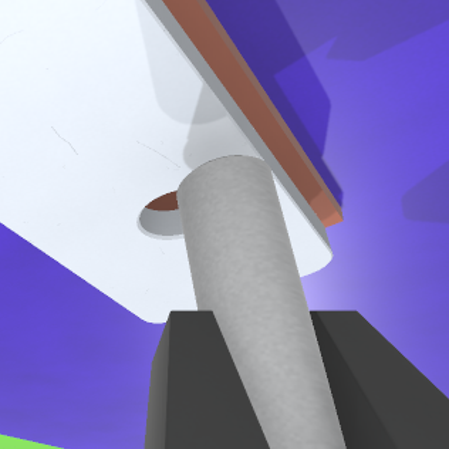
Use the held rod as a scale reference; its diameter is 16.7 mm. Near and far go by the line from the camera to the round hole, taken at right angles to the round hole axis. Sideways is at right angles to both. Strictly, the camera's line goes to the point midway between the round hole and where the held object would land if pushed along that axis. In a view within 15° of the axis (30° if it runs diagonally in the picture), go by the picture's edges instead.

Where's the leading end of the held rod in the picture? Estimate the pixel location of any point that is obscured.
(222,182)
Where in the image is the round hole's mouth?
(179,215)
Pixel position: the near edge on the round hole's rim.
(173,193)
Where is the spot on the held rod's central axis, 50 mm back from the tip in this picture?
(280,439)
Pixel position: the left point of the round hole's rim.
(140,225)
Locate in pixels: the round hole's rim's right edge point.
(220,205)
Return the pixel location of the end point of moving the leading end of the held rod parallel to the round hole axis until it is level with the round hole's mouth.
(215,154)
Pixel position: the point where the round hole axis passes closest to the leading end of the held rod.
(184,242)
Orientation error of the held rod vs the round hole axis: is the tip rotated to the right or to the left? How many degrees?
0 deg
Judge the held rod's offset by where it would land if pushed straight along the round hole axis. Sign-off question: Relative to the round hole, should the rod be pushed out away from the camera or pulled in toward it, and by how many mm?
Out away from the camera, 17.0 mm
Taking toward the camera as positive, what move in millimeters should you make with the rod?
-17.0 mm
